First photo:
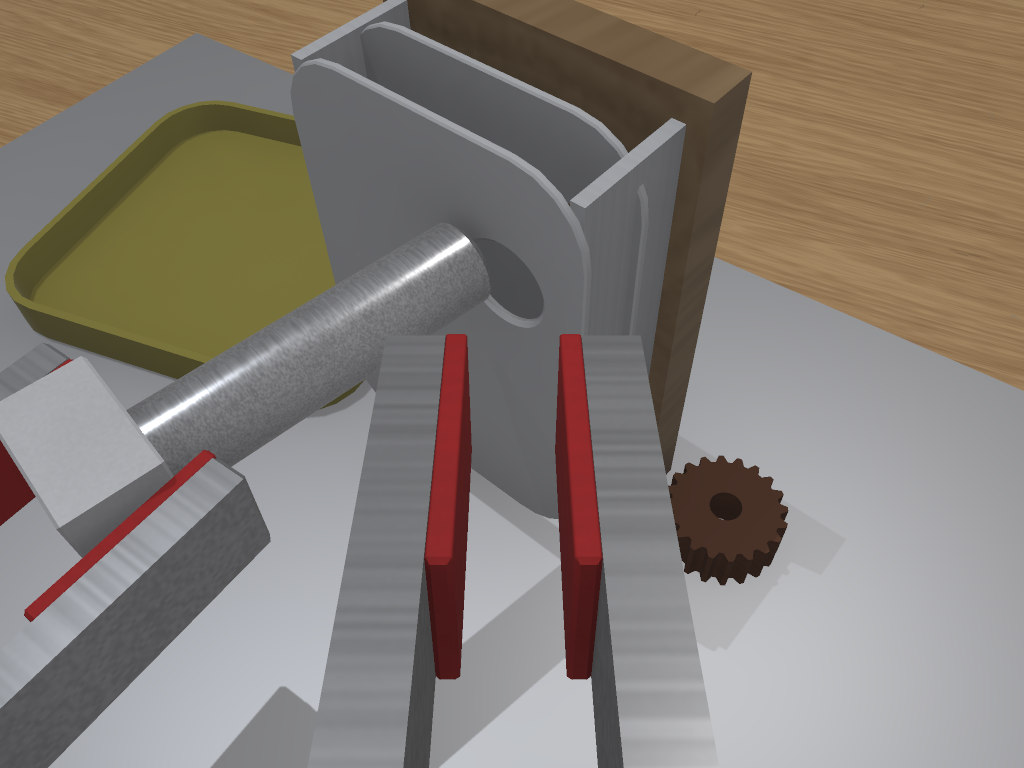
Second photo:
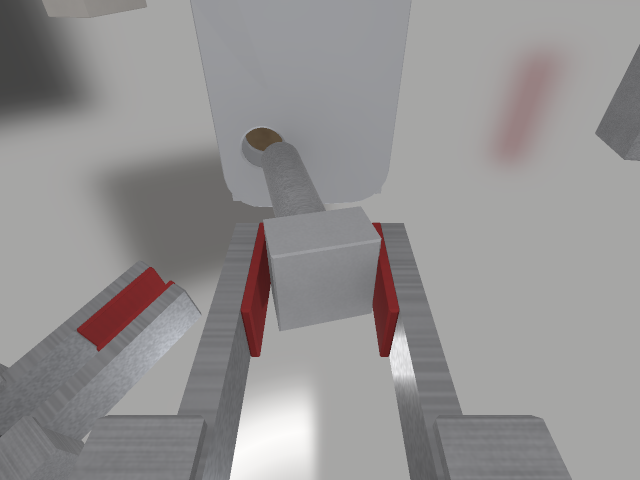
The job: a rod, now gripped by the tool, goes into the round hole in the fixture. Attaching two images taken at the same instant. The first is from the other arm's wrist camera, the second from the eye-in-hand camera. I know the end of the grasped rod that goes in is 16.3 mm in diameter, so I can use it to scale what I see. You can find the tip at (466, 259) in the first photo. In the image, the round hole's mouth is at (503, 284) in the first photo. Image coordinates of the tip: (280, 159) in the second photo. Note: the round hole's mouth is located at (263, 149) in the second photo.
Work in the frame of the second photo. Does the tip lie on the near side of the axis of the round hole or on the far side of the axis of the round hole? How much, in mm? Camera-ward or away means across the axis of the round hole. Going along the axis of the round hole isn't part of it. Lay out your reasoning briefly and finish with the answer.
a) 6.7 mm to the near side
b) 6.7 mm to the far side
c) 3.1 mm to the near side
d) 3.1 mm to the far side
The second photo: tip at (280, 159), round hole at (263, 149)
The first photo: tip at (466, 259), round hole at (503, 284)
Let g be the gap along the axis, d the offset away from the second photo's camera, and s the offset to the right in the second photo
s ≈ 7.2 mm
In the second photo it looks 3.4 mm out along the axis: 0.41 g + 0.91 d - 0.05 s = 3.4
In the first photo it looks 2.3 mm out along the axis: 0.85 g - 0.46 d + 0.25 s = 2.3
Solving: g = 2.3 mm, d = 3.1 mm
=> d

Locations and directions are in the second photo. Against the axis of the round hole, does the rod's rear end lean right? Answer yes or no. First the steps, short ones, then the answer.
Tip at (280, 159)
50 mm back along its center line: (304, 224)
If it were straight, that would be at (281, 229)
The difference has a component of 22.3 px right
At about 3.19 px/mm, that's 22.3 / 3.19 = 7.0 mm
Its rear end leans asin(7.0 / 50) = 8° that way, so its tip points left
=> Yes

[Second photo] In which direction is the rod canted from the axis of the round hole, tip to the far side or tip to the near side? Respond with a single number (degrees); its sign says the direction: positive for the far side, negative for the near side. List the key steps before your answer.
Tip at (280, 159)
50 mm back along its center line: (304, 224)
If it were straight, that would be at (281, 229)
The difference has a component of 4.8 px to the near side
At about 2.57 px/mm, that's 4.8 / 2.57 = 1.9 mm
Its rear end leans asin(1.9 / 50) = 2° that way, so its tip points to the far side
=> +2
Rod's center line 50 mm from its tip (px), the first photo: (228, 408)
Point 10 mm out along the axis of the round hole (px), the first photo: (467, 314)
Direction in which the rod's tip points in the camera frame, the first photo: [0.75, -0.53, 0.38]
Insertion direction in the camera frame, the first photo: [0.65, -0.60, 0.47]
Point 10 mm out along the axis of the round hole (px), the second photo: (262, 159)
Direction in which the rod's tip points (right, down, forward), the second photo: [-0.24, -0.59, 0.77]
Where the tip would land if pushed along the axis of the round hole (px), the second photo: (280, 156)
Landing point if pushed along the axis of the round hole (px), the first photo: (475, 252)
